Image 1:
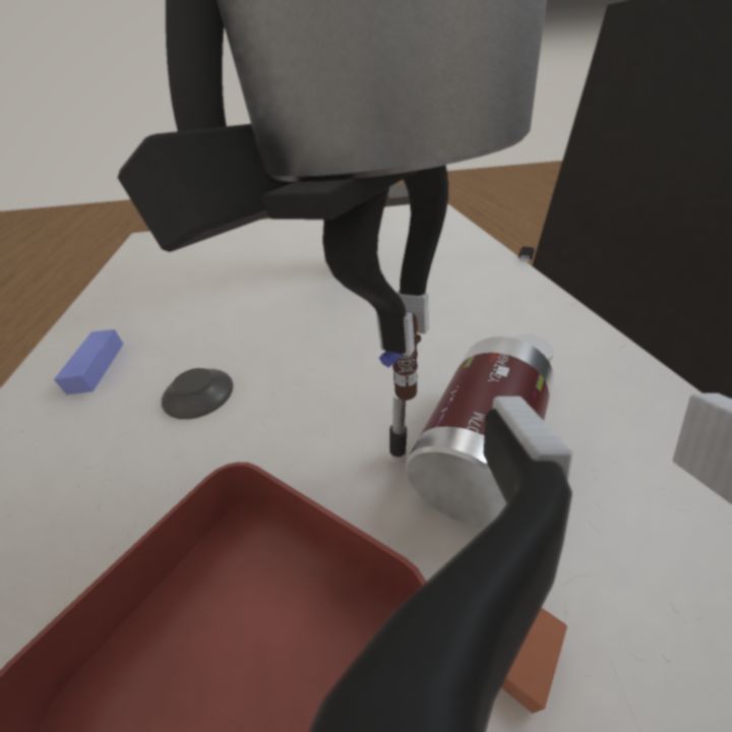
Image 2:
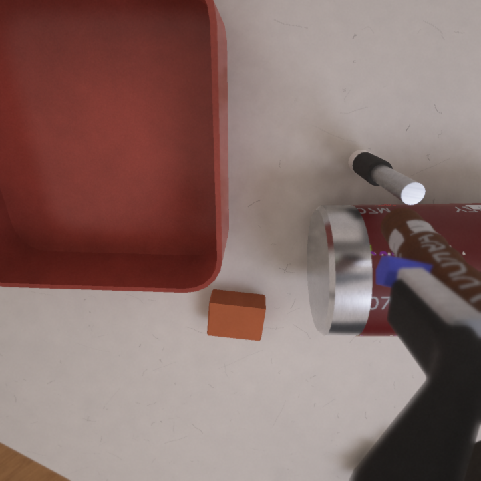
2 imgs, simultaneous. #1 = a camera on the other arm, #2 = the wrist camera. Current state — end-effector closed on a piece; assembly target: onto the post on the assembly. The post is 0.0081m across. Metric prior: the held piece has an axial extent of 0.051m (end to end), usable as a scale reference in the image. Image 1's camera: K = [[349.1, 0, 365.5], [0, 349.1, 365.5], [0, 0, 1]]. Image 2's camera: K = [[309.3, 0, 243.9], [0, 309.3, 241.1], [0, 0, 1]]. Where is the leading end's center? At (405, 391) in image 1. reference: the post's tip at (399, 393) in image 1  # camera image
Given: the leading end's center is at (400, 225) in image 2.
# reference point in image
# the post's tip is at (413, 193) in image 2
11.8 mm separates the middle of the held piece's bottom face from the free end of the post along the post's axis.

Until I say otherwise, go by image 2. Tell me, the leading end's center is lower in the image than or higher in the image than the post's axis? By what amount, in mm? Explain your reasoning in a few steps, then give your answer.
Leading end at (400, 225), post at (413, 193)
Gap along the axis ≈ 11.8 mm
Pushed straight on, it lands at (386, 213)
Its miss has a component of 20.1 px down in the image
Scale that way ≈ 2.75 px/mm
Offset = 20.1 / 2.75 = 7.3 mm
Final answer: lower, 7.3 mm
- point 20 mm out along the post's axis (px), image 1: (400, 368)
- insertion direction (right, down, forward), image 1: [0.04, 0.76, 0.65]
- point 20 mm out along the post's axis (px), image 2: (443, 212)
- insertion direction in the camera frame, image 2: [0.04, -0.42, 0.91]
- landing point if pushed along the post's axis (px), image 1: (405, 406)
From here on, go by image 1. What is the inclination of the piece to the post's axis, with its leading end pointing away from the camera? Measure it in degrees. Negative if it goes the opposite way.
6
